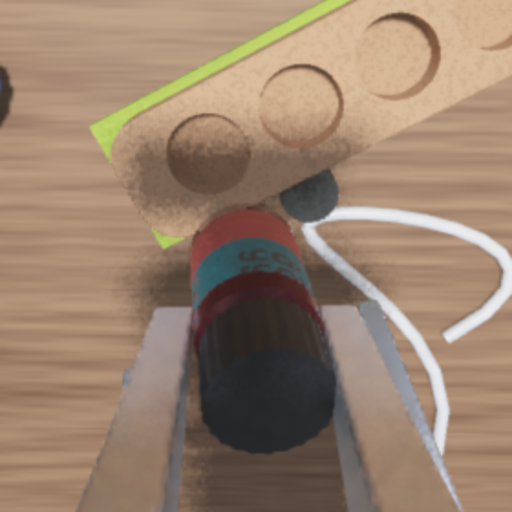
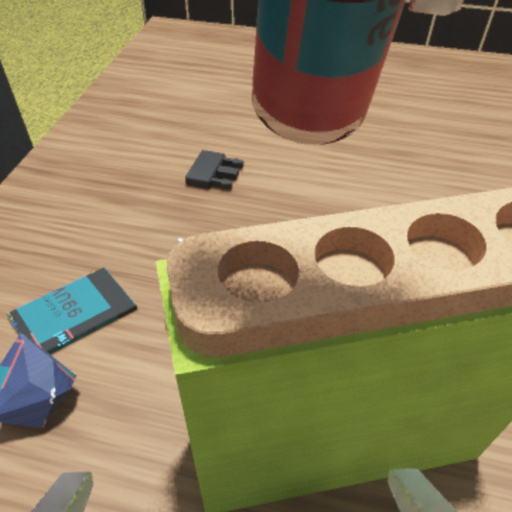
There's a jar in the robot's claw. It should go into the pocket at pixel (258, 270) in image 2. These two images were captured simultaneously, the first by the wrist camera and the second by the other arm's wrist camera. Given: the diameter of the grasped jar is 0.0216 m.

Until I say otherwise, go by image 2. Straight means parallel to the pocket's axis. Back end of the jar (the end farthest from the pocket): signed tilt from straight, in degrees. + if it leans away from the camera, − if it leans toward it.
-10°
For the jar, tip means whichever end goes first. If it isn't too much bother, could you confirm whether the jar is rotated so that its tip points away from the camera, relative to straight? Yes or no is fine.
Yes
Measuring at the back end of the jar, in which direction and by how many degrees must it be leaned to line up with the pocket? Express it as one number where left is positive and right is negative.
+3°
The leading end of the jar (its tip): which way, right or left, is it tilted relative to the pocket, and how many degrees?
Left, 3°
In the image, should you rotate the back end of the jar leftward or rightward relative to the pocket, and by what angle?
Leftward, 3°
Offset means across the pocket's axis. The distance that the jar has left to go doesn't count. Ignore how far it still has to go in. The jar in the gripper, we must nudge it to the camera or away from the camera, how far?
Away from the camera, 7.4 mm.
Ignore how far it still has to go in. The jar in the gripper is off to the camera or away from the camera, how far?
To the camera, 7.4 mm.
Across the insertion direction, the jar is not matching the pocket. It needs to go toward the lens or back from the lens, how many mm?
Back from the lens, 7.4 mm.
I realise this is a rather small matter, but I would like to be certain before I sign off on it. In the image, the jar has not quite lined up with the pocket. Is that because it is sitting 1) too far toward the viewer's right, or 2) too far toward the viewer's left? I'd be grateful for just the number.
1
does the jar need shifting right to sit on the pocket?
no
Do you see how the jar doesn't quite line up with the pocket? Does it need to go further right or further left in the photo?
It needs to go further left.
